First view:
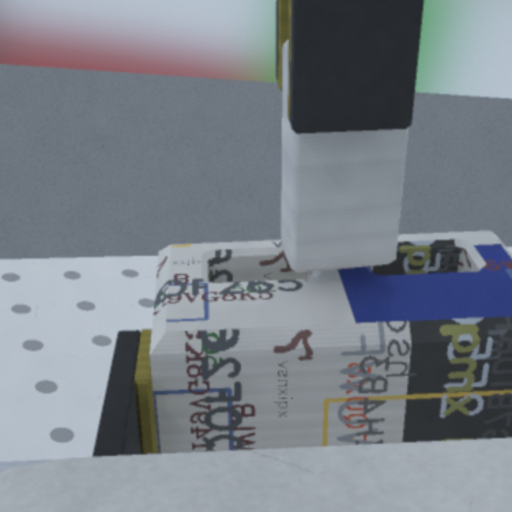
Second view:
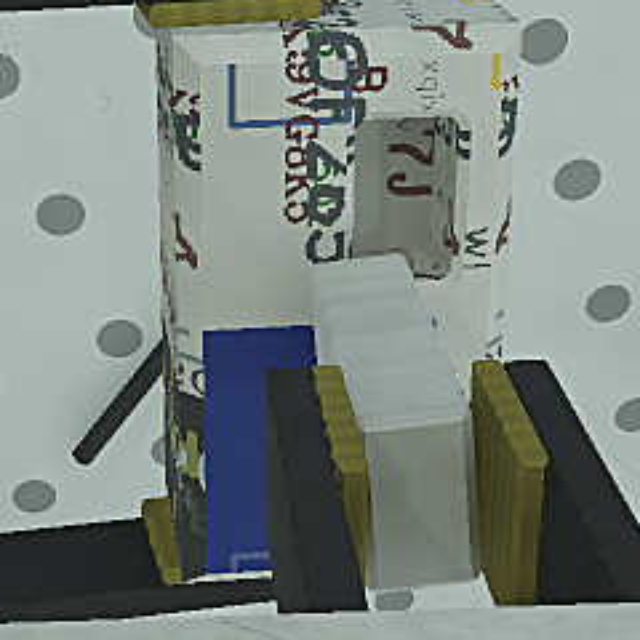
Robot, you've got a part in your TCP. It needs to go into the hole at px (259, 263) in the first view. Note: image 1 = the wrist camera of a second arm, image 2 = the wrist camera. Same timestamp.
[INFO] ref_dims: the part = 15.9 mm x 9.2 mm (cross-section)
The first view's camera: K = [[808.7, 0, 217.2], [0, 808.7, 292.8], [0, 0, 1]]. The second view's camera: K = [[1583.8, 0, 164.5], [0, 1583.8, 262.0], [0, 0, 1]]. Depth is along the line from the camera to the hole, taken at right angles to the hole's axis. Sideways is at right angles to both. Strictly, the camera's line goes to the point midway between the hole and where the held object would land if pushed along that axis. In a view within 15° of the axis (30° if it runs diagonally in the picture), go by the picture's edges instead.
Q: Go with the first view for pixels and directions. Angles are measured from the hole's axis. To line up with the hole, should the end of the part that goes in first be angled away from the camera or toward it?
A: toward
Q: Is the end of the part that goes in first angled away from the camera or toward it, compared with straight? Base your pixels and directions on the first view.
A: away
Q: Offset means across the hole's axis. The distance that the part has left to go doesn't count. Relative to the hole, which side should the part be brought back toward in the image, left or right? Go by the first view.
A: Left
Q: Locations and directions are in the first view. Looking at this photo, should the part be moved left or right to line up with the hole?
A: It should be moved left.
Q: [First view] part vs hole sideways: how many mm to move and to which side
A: 12.0 mm, left
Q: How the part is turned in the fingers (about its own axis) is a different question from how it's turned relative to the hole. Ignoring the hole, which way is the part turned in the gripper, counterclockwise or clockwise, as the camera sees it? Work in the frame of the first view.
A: It's turned counterclockwise in the gripper.
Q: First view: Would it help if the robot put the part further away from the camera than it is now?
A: Yes
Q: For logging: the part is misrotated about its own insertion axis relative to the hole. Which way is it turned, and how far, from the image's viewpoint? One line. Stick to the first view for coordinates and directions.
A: counterclockwise 6.2 degrees
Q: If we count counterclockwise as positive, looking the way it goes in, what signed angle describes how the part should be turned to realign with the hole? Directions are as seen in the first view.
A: -6.2°
